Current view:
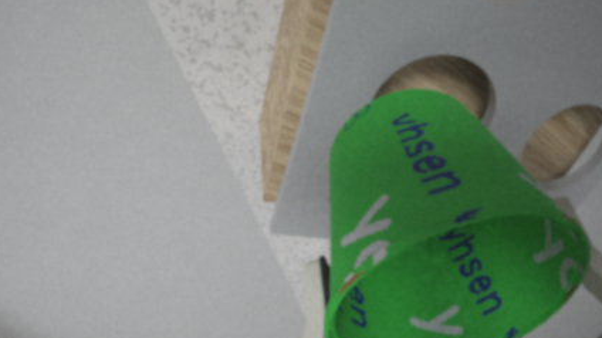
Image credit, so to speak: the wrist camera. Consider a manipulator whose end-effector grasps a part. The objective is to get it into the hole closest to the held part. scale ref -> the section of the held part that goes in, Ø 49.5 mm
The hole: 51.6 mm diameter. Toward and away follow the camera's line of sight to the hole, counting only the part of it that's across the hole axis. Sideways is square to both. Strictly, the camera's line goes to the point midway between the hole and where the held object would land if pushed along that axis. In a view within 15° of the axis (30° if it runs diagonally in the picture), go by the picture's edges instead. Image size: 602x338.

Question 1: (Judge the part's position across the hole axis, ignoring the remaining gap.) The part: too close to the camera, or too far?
Too close

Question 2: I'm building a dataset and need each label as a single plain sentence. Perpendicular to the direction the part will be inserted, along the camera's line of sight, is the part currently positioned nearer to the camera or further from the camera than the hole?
It is positioned nearer to the camera.

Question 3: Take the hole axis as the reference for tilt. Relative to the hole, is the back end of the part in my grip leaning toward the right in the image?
Yes

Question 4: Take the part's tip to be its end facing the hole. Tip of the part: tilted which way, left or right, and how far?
2° to the left

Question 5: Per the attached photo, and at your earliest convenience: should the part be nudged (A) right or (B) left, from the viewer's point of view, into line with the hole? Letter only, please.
A

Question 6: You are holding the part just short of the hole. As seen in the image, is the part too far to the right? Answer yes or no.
No
